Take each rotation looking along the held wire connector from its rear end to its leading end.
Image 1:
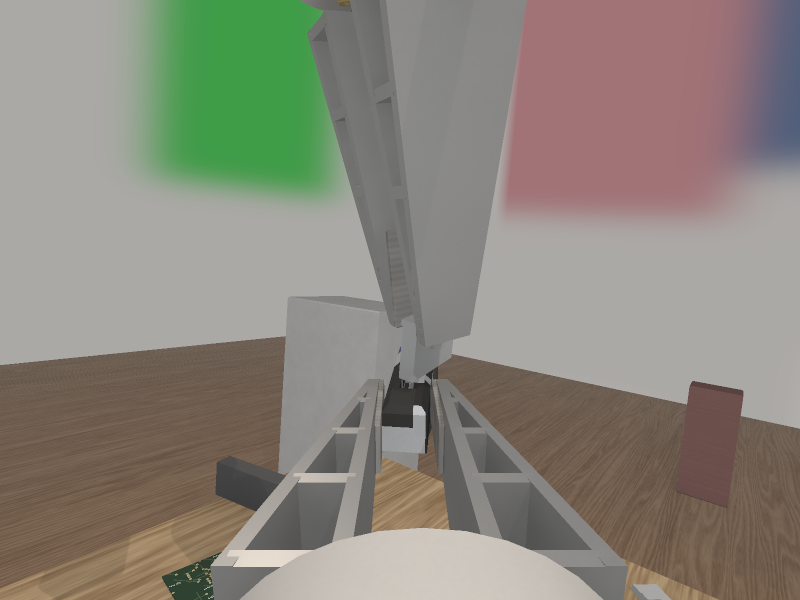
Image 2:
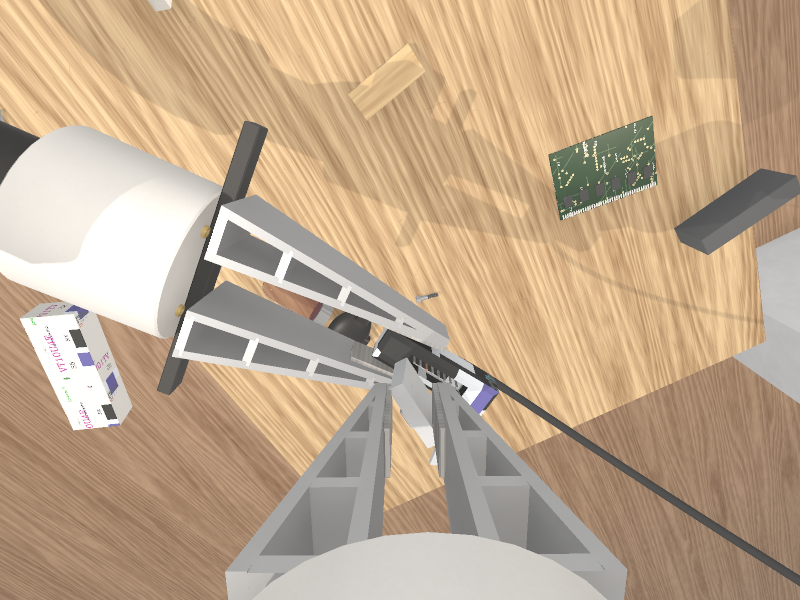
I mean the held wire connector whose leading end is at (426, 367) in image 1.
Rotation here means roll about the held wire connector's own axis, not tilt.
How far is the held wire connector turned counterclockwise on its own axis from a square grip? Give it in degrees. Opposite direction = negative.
30
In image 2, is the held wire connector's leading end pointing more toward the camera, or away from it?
Away
